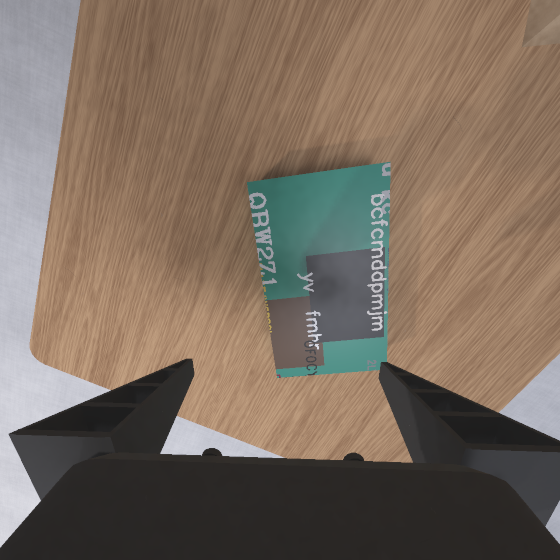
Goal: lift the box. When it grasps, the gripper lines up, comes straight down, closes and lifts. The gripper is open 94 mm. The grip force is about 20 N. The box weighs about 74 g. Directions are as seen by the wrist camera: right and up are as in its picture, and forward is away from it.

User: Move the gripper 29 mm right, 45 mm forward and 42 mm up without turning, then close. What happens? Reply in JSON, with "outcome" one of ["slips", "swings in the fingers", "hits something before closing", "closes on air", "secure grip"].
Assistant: {"outcome": "secure grip"}
